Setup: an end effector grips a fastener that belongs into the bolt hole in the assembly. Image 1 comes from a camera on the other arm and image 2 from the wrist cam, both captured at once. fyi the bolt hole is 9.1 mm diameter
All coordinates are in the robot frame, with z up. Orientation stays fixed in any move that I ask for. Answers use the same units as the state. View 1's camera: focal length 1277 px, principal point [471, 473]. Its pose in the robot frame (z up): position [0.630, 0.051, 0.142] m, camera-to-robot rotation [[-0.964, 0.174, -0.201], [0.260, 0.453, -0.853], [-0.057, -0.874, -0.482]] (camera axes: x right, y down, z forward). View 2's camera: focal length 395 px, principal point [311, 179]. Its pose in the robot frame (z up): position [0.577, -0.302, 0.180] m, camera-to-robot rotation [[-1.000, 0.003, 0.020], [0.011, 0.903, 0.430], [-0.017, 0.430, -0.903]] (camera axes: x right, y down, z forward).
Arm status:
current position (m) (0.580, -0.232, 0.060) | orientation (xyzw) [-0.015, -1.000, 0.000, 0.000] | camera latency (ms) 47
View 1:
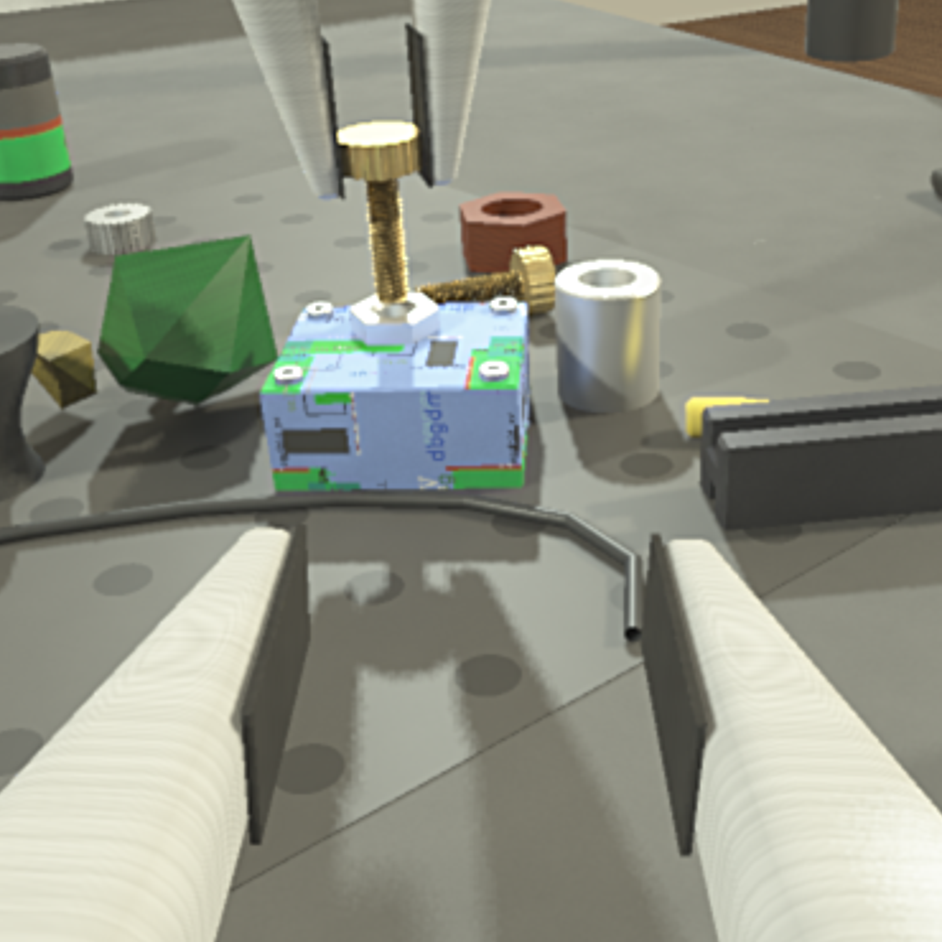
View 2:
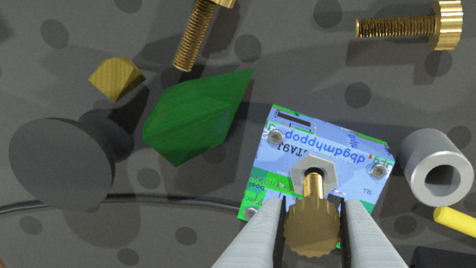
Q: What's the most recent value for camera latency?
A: 47 ms
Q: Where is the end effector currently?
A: (0.580, -0.232, 0.060)
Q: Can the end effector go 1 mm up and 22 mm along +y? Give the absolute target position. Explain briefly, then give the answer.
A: Now at (0.580, -0.232, 0.060)
Move by (0.000, 0.022, 0.001)
x: 0.580 + 0.000 = 0.580
y: -0.232 + 0.022 = -0.210
z: 0.060 + 0.001 = 0.061
=> (0.580, -0.210, 0.061)
